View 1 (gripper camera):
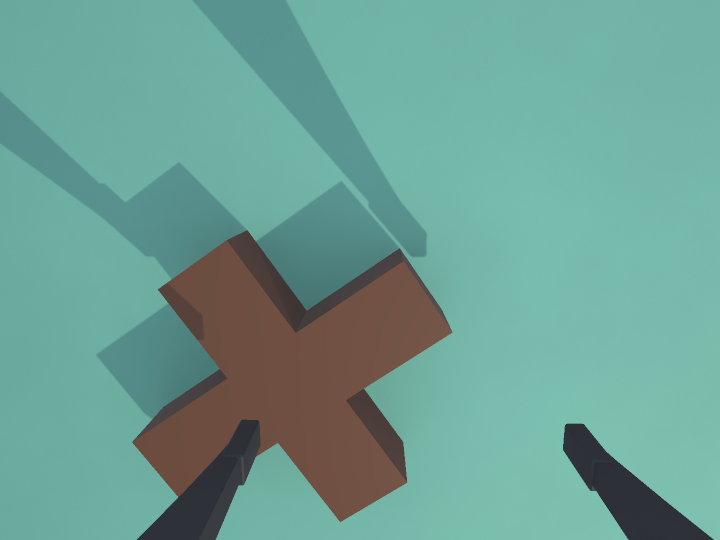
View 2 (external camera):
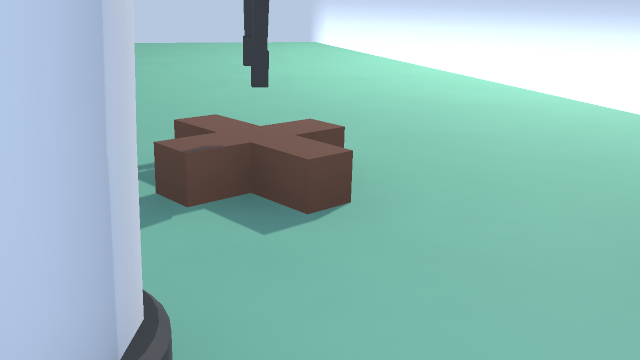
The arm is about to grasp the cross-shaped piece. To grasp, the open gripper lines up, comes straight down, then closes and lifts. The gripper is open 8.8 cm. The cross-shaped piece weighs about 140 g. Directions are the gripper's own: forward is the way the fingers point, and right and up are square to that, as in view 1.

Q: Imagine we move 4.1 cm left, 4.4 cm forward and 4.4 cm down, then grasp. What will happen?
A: It slips out as the fingers close.

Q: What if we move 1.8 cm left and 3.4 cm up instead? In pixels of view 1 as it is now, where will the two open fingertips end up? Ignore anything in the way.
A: [192, 323] and [507, 324]

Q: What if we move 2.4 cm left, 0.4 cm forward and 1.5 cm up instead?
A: [180, 380] and [478, 383]

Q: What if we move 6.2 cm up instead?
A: [250, 223] and [581, 222]

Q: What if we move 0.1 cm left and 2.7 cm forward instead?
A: [274, 391] and [529, 394]
